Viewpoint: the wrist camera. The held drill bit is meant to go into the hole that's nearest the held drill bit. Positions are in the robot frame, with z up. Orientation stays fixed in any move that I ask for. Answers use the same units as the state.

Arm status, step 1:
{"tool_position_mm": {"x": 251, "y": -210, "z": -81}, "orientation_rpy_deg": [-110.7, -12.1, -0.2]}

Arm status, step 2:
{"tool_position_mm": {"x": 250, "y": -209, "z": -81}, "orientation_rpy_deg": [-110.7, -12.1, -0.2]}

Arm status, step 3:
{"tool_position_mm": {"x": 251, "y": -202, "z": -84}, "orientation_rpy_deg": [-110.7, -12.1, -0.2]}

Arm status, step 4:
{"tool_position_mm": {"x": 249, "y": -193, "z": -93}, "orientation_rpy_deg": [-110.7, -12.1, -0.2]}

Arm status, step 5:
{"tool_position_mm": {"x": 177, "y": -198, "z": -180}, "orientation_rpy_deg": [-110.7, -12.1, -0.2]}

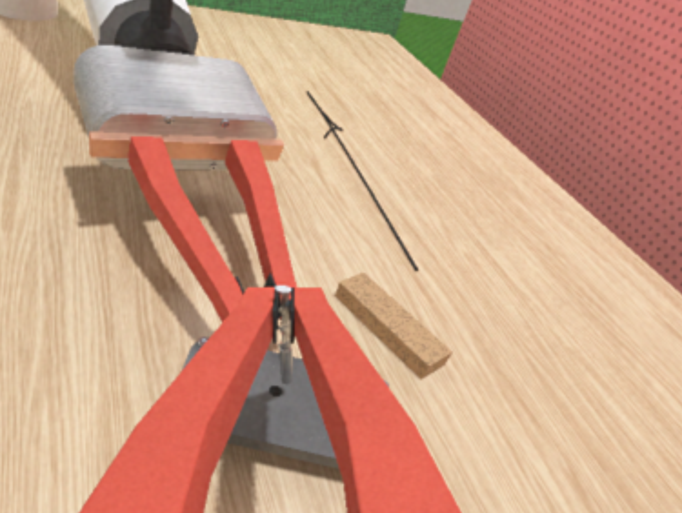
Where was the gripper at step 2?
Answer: {"x": 250, "y": -209, "z": -81}
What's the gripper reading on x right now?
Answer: 177
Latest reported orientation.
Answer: [-110.7, -12.1, -0.2]
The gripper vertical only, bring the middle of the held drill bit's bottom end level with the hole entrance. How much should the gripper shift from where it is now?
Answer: {"x": 0, "y": 0, "z": -10}
